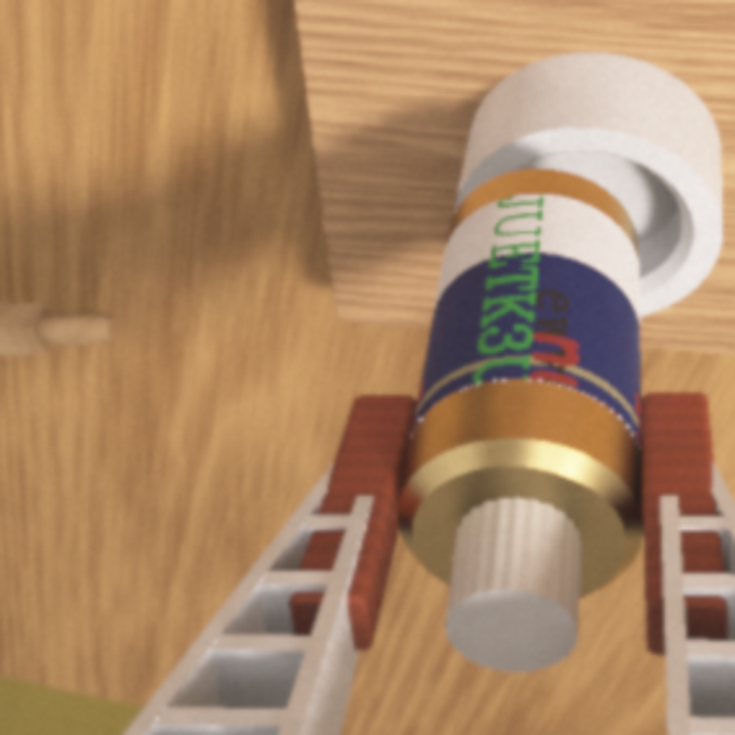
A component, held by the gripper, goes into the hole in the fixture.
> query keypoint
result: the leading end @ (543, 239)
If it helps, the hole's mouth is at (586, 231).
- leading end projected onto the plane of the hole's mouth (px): (550, 182)
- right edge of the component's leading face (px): (624, 246)
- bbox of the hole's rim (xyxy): [493, 159, 682, 296]
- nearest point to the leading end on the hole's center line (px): (581, 287)
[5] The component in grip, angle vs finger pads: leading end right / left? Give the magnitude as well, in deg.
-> 0 deg
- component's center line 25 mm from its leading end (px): (534, 353)
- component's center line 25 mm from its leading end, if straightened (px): (526, 369)
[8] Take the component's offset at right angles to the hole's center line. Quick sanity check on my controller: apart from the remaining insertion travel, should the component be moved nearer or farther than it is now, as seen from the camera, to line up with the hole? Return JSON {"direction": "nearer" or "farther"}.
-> {"direction": "farther"}
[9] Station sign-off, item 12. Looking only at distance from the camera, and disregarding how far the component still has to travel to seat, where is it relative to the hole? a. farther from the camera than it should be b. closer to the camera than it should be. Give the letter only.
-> b
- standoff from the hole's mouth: 1.25 cm
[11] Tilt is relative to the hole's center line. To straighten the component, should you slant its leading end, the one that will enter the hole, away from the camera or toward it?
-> toward
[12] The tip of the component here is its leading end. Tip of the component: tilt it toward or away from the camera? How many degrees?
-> Toward, 7°
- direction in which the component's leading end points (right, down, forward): [0.08, -0.57, 0.82]
